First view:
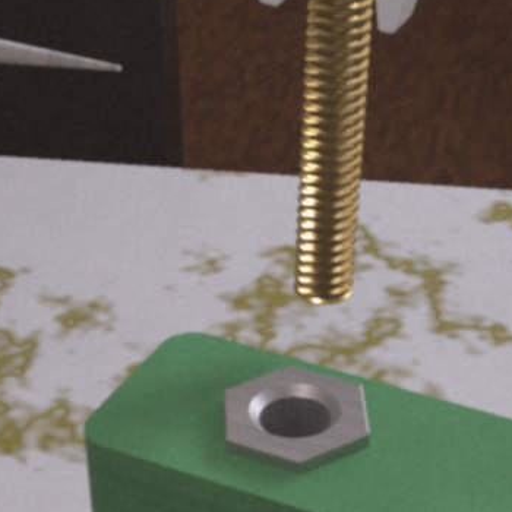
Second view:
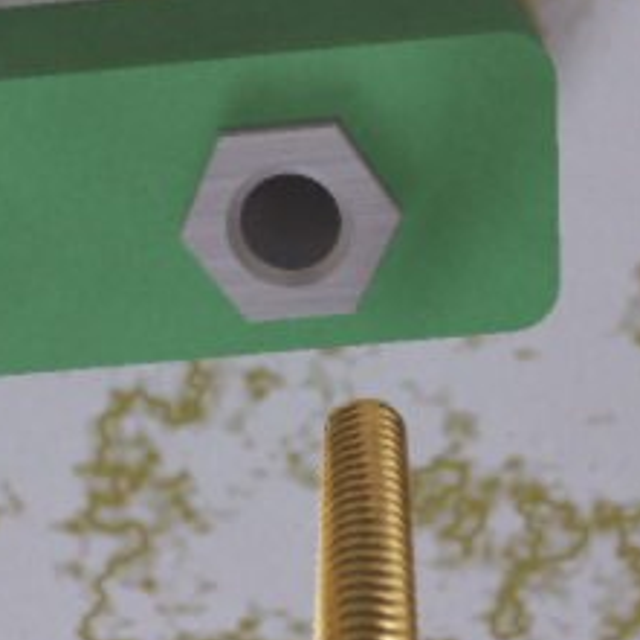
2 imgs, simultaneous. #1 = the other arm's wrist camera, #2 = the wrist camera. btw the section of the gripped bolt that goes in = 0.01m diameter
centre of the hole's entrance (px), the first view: (294, 410)
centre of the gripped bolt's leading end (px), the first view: (322, 292)
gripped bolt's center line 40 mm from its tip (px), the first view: (337, 57)
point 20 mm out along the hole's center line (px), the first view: (295, 302)
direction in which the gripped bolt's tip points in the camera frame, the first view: [-0.01, 0.81, 0.58]
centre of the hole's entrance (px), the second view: (290, 227)
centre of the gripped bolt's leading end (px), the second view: (365, 431)
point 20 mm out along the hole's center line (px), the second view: (280, 297)
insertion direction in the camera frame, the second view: [0.00, -0.50, 0.86]
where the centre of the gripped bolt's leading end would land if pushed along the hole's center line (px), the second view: (365, 403)
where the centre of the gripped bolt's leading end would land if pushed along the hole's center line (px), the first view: (322, 327)

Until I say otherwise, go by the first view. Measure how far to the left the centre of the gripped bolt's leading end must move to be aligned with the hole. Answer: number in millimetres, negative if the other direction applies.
+4.3

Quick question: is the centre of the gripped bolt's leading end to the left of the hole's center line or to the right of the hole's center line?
right

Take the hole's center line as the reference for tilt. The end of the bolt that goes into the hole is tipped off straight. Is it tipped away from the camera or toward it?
toward

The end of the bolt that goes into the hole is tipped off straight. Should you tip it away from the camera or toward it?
away

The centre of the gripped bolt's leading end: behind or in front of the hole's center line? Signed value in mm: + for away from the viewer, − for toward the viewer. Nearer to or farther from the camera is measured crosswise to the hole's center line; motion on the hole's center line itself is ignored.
+23.5

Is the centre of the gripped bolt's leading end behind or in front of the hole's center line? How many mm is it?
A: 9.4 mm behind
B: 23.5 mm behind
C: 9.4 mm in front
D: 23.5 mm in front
B

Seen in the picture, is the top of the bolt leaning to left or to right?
right

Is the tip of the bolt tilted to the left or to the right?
The tip is tilted to the left.

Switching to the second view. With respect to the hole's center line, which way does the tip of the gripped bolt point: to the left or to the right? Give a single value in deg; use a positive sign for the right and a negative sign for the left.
-0.4

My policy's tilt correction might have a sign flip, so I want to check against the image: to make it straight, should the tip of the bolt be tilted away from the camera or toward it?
The tip should be tilted away from the camera.

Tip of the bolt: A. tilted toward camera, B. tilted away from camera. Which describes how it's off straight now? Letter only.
A
